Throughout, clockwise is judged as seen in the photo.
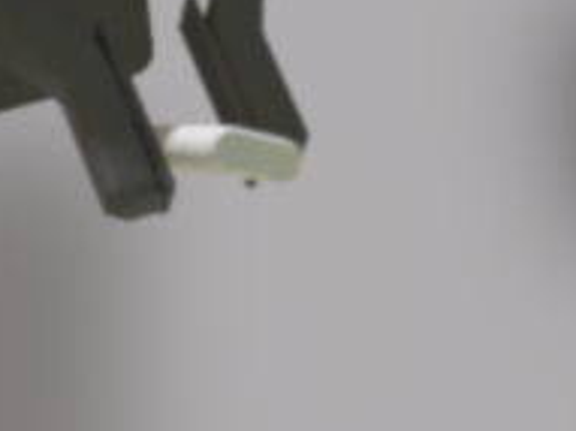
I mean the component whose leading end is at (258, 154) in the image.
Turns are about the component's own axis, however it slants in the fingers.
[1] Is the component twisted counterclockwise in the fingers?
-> no

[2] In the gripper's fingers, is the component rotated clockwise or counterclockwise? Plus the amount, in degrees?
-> clockwise, 29°
